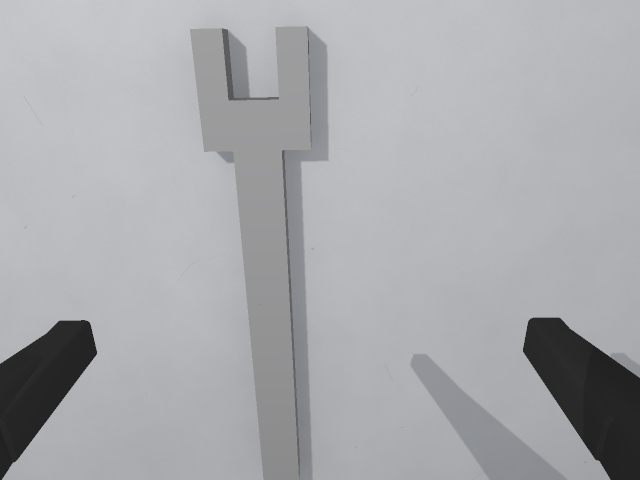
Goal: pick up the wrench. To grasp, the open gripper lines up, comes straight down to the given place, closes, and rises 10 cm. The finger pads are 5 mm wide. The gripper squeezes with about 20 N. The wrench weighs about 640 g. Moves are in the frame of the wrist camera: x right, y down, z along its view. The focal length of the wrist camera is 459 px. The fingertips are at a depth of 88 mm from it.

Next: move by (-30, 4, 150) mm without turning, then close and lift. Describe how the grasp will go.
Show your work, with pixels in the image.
Open fingertips: (179, 282) and (337, 281)
Their height above the table: 5 mm
Way in: clear.
The fingers overlap it by 8 mm from their tips.
Width at the pads: 21 mm
Once gripped, the pads press on it head-on.
Weight: about 640 g
Center of mass: (268, 280), 2 mm horizontally from the middle of where it's gripped
The pads can hold that.
Answer: It's held firmly, and lifts cleanly.

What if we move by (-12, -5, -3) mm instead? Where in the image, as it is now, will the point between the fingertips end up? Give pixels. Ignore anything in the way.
(244, 309)

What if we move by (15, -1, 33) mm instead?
(370, 304)

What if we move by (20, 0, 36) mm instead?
(387, 307)

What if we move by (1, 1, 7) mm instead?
(314, 334)

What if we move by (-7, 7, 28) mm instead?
(284, 340)

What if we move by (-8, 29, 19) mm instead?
(275, 444)

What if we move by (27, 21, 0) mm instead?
(450, 447)

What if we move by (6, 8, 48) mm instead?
(331, 329)
